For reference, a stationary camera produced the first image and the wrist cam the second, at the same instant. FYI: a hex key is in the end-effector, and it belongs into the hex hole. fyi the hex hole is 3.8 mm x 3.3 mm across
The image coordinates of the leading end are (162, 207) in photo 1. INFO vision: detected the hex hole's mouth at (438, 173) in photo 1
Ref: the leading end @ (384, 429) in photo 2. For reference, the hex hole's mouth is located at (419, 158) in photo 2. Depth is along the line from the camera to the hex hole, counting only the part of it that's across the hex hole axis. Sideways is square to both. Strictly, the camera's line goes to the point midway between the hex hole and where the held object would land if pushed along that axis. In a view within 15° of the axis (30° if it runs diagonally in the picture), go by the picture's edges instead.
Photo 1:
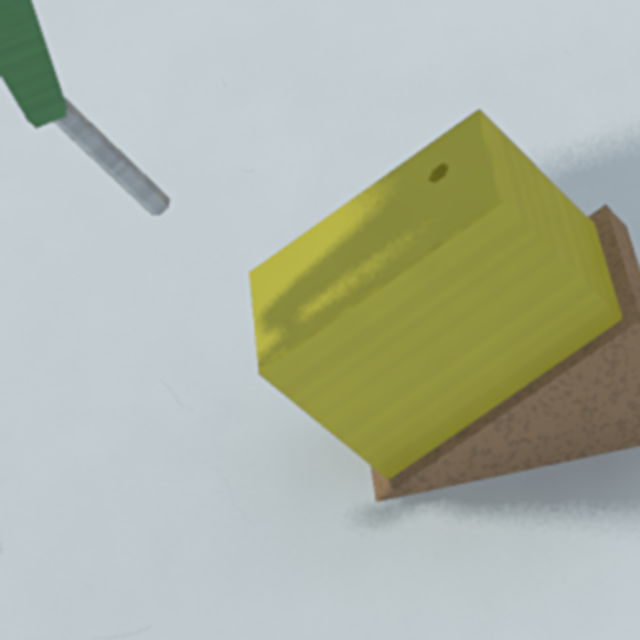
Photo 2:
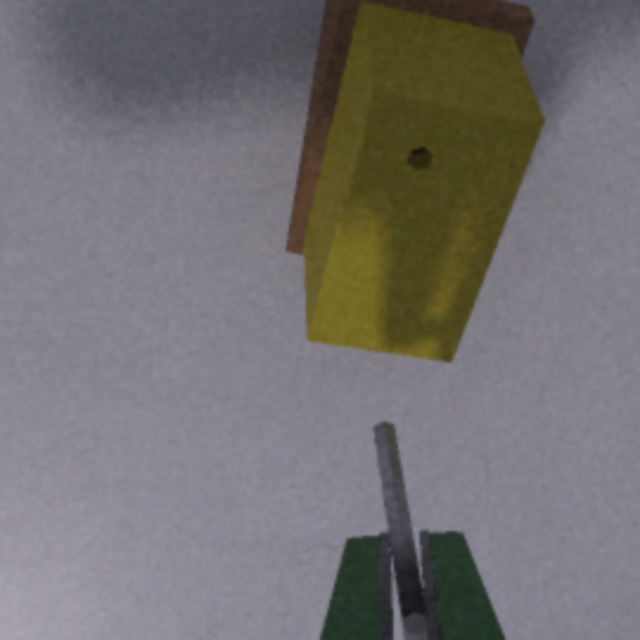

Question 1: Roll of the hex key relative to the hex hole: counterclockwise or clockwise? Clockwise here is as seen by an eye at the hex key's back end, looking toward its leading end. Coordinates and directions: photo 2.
counterclockwise

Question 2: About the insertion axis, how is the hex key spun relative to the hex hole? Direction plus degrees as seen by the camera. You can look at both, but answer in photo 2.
CCW 18°

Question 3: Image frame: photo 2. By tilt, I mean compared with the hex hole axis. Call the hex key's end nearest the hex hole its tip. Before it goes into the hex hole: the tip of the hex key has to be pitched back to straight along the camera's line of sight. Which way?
Toward the lens

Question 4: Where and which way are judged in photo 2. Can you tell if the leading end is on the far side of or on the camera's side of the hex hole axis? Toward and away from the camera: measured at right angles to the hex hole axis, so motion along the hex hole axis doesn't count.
far side

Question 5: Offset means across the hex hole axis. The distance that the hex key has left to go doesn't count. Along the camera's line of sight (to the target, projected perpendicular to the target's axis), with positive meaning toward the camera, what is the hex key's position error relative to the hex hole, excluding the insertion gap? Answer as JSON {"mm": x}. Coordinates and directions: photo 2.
{"mm": -30}
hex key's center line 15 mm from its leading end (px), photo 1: (88, 137)
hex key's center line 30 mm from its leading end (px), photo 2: (408, 584)
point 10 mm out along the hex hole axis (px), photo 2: (427, 196)
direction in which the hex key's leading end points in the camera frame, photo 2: [-0.08, -0.66, 0.75]
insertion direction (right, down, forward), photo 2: [-0.06, -0.70, 0.71]
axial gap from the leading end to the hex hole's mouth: 22 mm
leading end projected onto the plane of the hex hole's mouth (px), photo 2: (373, 334)
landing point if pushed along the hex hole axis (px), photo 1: (269, 298)

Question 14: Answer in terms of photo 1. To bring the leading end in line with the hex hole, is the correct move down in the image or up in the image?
up
